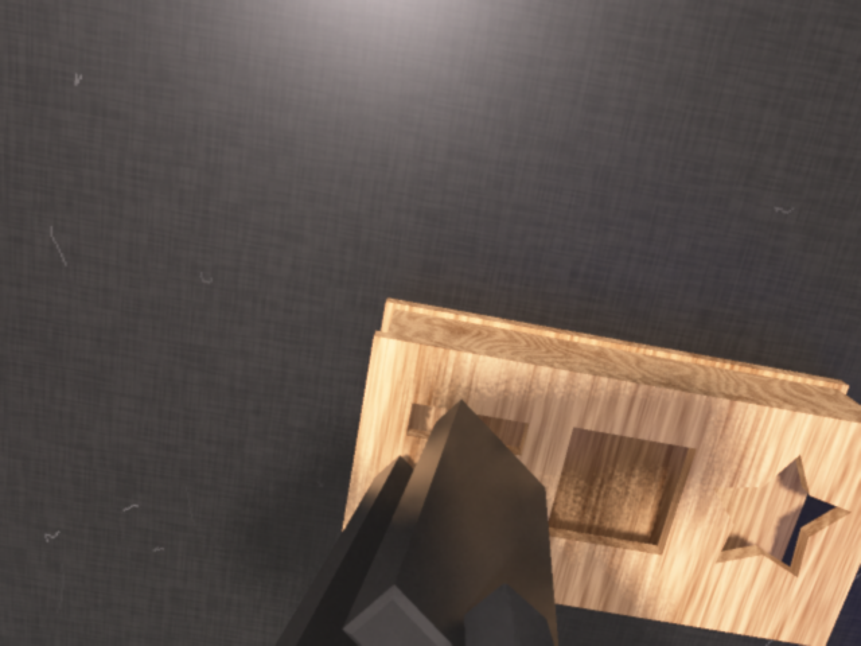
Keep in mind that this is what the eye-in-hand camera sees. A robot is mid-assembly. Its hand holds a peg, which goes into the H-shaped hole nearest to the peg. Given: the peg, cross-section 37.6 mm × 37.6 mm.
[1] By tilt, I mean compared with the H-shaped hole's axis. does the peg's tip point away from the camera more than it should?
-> yes
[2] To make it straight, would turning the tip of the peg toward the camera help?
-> Yes
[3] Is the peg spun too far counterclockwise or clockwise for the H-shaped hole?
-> Clockwise
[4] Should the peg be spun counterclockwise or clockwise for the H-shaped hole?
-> Counterclockwise
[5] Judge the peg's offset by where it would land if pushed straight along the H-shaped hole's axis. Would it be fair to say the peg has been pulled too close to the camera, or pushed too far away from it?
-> pulled
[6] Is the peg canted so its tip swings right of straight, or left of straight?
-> Right
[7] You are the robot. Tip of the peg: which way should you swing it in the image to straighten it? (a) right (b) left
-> b
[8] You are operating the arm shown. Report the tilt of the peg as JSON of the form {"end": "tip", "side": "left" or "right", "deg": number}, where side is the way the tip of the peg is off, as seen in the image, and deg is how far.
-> {"end": "tip", "side": "right", "deg": 5}
